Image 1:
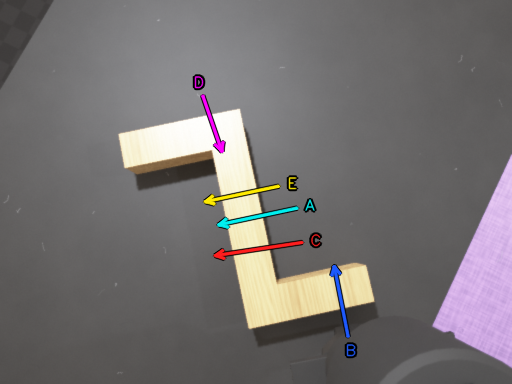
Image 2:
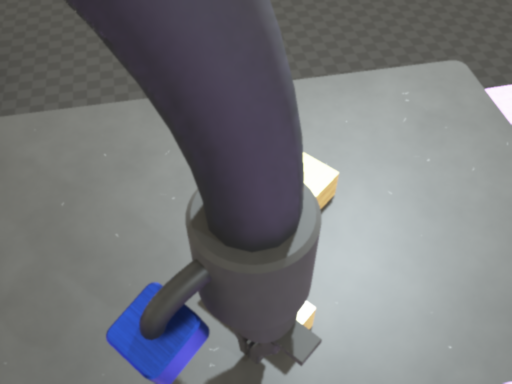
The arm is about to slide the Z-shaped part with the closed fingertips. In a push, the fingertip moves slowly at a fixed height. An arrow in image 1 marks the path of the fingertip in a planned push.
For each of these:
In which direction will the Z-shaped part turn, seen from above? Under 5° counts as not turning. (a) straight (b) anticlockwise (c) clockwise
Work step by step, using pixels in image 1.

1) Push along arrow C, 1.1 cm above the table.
Center of mass: (244, 217)
Path: (301, 242) to (215, 255)
Looking along the push, its line passes 2.6 cm left of the center of mass.
Pushing on the left turns it clockwise.
Answer: c
